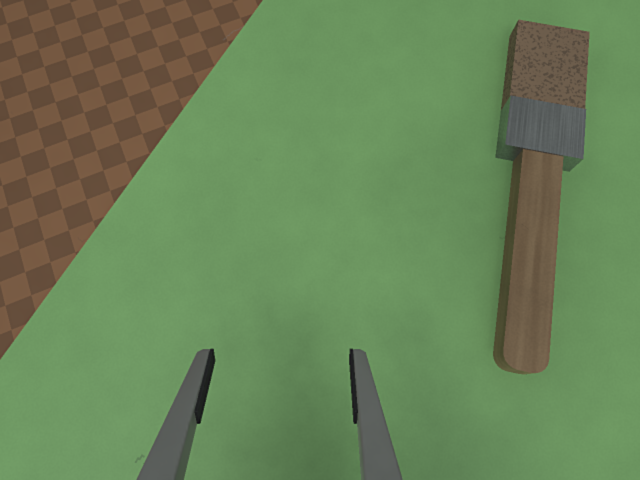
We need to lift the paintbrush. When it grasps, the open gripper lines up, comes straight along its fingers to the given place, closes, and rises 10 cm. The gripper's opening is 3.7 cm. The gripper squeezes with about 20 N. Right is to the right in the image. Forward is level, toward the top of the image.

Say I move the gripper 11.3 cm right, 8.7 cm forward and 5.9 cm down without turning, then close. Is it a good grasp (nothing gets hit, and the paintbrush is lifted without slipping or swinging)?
Yes.
